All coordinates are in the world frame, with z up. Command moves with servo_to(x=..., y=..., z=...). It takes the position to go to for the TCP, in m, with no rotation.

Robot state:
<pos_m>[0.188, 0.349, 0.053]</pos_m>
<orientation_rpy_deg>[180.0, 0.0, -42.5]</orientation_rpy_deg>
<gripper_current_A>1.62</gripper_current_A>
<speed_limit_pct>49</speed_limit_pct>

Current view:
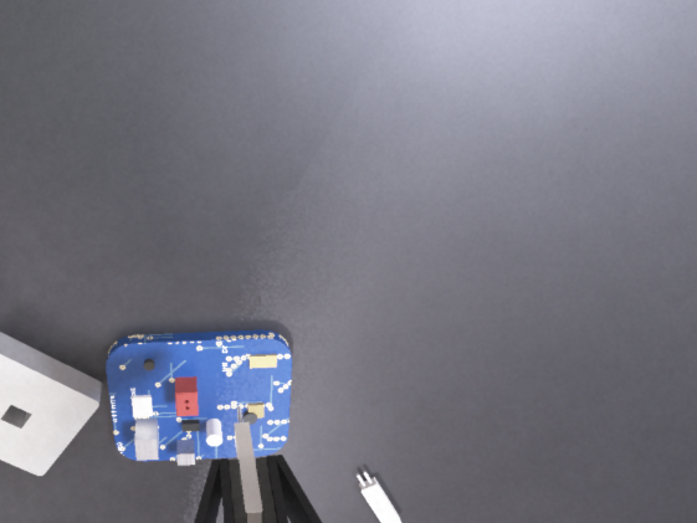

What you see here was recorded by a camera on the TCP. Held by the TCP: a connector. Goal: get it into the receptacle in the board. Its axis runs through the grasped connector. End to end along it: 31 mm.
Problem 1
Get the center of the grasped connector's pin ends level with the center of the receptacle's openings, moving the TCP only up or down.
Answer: servo_to(x=0.188, y=0.349, z=0.030)
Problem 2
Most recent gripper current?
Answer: 1.62 A
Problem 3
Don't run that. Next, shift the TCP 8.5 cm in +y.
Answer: servo_to(x=0.188, y=0.434, z=0.053)
